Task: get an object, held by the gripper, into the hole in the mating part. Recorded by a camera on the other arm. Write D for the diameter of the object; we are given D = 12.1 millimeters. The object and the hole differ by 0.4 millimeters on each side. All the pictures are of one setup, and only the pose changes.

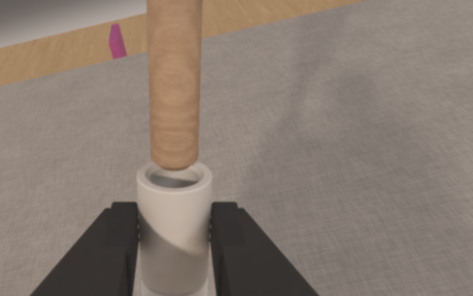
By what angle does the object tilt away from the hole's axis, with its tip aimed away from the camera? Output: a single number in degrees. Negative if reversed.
0
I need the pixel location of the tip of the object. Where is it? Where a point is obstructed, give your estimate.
[174, 164]
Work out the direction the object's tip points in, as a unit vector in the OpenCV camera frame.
[0.00, 0.83, 0.56]

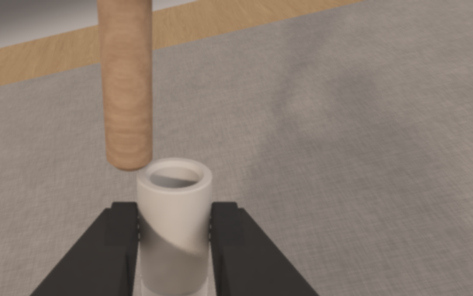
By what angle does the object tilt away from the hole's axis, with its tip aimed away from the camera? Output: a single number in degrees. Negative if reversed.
2
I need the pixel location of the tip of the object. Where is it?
[129, 164]
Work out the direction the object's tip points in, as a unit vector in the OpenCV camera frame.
[-0.02, 0.81, 0.58]
